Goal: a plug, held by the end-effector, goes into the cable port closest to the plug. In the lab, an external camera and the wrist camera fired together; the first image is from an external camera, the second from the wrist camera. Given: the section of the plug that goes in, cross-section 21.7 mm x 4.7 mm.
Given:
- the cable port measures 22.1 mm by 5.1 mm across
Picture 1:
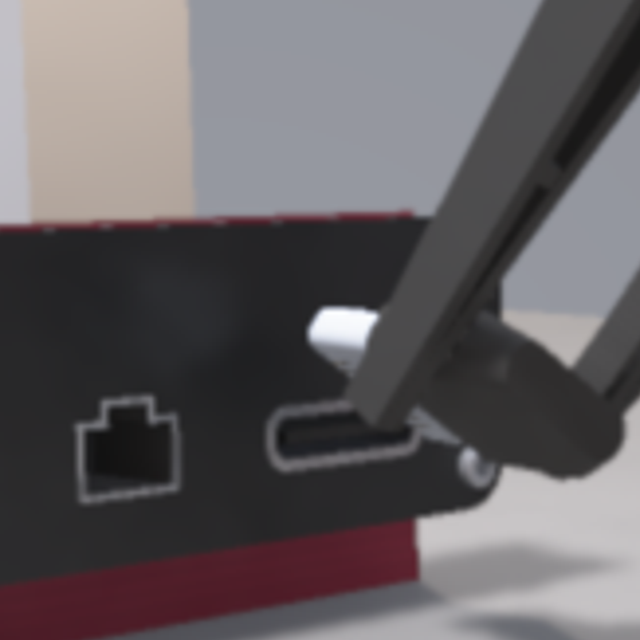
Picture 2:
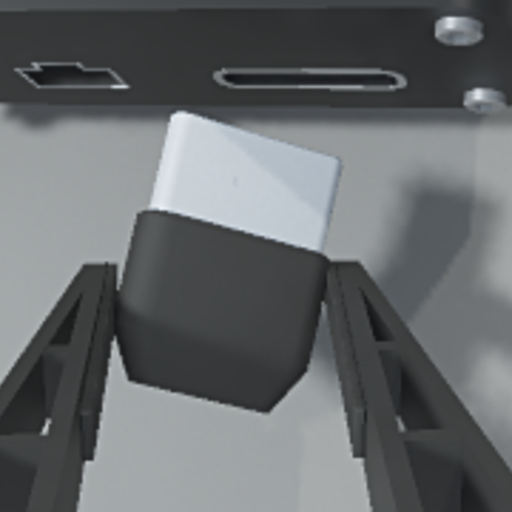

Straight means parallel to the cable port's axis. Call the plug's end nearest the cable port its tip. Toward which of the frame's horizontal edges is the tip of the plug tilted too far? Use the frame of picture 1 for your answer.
Toward the top edge
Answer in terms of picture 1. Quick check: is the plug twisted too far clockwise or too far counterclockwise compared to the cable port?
clockwise
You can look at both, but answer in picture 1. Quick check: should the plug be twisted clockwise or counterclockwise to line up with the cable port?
counterclockwise
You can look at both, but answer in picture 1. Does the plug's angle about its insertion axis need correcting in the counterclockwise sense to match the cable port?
Yes.
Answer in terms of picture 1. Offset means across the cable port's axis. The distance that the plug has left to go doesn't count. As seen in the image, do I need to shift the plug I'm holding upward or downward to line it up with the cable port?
downward
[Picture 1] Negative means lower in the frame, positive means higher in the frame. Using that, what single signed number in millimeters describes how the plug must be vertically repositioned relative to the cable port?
-6.7 mm
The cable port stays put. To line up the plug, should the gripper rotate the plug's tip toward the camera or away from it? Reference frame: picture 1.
Rotate the tip 8° toward the camera.
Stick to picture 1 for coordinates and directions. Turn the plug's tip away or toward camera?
toward
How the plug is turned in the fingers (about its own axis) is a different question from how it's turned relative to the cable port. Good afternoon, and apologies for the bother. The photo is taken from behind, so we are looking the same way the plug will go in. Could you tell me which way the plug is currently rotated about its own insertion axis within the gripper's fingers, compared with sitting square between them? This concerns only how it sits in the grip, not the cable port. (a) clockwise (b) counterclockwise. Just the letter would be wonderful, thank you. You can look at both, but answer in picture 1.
a
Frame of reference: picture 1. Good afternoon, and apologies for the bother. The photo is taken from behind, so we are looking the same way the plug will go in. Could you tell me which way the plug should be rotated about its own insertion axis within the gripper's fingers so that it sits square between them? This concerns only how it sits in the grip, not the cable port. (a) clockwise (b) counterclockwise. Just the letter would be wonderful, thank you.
b
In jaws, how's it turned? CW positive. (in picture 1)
+19°
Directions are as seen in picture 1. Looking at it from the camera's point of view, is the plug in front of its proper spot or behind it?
front
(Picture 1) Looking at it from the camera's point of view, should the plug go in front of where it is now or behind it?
behind
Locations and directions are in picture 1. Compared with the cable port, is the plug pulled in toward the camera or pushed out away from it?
Pulled in
